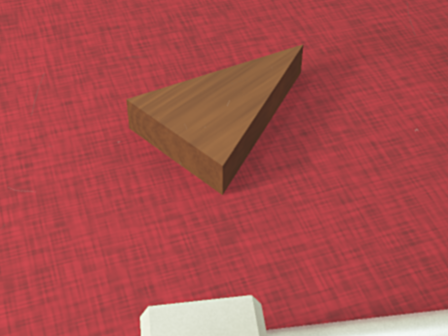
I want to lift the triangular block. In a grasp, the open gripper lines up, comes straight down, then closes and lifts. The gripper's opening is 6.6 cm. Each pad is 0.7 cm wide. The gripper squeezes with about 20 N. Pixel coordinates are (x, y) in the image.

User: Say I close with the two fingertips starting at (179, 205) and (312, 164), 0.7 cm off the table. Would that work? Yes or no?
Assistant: No
